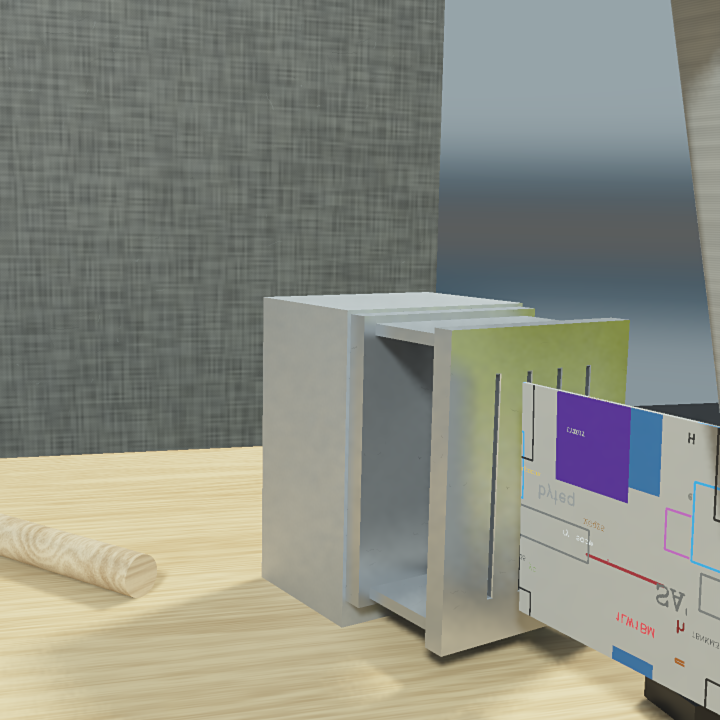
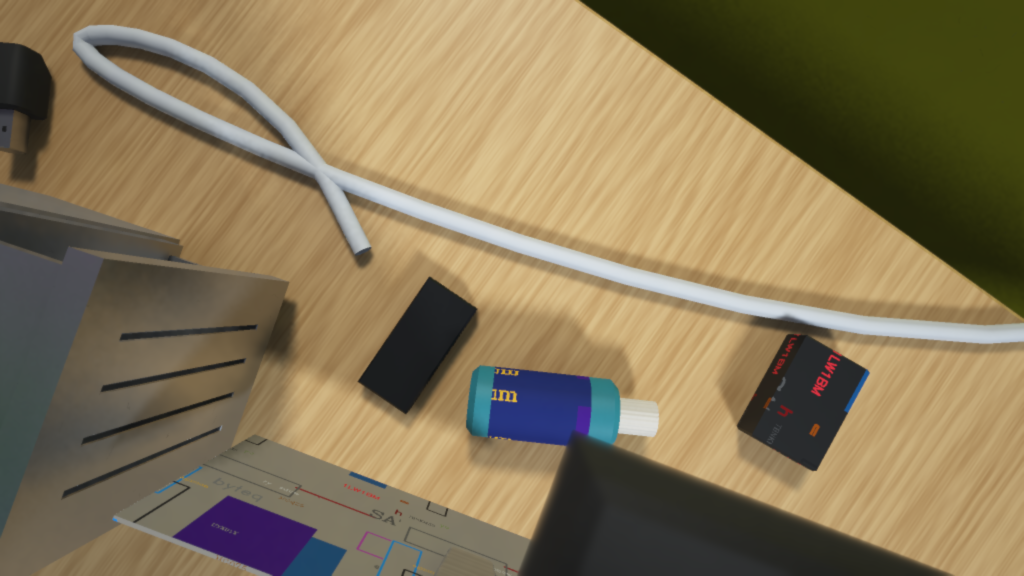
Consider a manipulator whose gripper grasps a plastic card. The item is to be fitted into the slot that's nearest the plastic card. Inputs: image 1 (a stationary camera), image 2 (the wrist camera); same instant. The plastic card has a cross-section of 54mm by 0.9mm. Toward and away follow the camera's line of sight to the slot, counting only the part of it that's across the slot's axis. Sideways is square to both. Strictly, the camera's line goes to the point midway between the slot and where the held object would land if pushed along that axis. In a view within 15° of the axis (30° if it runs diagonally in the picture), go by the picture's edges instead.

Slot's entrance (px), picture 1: [494, 488]
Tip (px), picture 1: [521, 498]
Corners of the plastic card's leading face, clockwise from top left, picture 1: [522, 388], [525, 387], [521, 603], [518, 604]
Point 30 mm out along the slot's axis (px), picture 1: [589, 520]
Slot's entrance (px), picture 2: [159, 454]
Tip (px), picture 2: [198, 467]
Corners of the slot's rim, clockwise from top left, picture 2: [69, 489], [219, 427], [218, 431], [66, 496]
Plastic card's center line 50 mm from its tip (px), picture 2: [399, 544]
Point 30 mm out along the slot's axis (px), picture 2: [281, 495]
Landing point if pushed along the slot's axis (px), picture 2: [159, 454]
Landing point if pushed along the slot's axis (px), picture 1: [493, 488]
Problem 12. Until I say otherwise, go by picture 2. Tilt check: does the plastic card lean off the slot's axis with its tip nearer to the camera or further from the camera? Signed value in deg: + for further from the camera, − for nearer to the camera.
-1
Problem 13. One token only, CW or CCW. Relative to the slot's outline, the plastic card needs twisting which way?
CW
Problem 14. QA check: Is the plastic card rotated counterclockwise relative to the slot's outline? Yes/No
Yes
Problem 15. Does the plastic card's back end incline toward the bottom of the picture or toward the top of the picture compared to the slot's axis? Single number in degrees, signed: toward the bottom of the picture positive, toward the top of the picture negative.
2
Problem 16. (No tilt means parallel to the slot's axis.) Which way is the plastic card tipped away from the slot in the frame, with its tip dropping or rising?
rising
